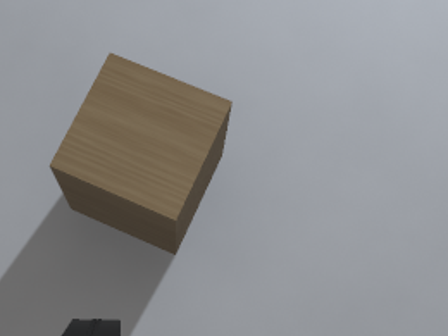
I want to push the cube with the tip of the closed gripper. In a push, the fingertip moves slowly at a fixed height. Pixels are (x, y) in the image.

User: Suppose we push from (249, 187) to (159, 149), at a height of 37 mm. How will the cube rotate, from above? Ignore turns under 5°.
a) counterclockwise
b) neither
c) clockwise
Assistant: b
